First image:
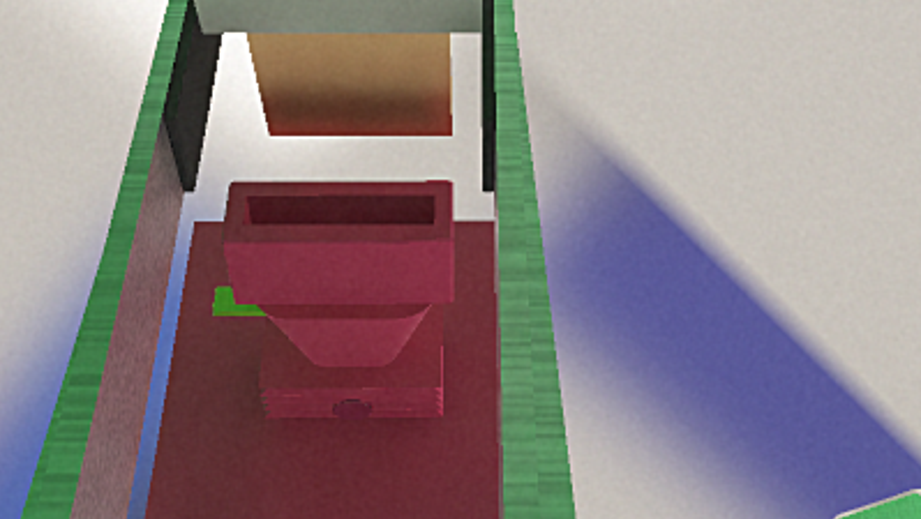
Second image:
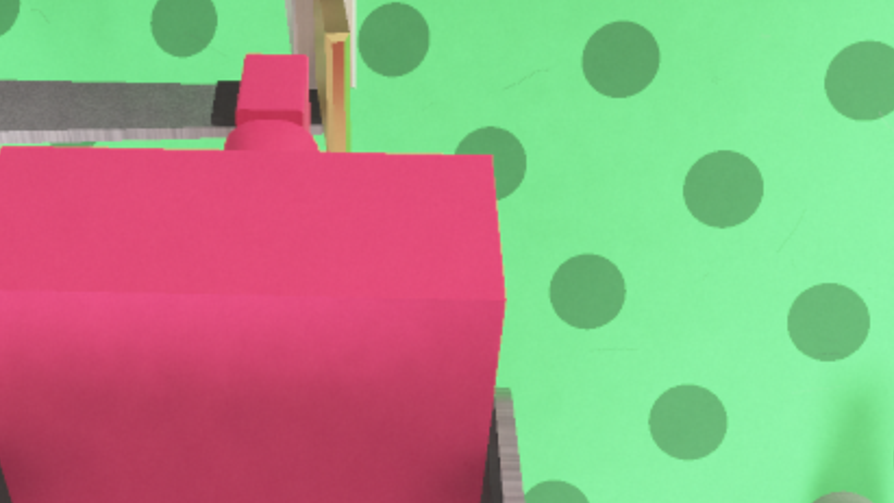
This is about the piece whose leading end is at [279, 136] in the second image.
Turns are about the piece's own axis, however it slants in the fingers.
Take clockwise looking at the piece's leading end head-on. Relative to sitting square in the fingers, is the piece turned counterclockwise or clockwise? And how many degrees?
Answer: 0 degrees
